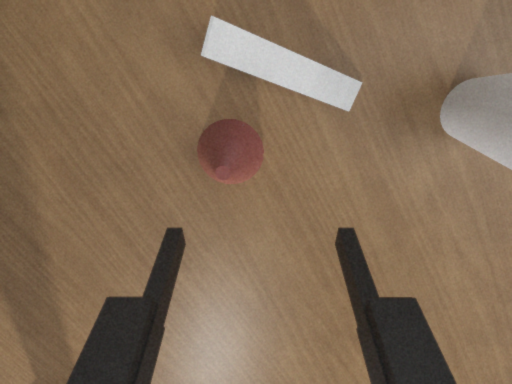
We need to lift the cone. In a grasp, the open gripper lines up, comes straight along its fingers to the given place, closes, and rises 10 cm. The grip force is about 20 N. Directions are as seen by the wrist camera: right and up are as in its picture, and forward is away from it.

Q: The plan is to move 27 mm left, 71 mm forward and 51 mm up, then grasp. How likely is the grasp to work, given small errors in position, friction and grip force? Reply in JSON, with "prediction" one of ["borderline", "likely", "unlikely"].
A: {"prediction": "borderline"}
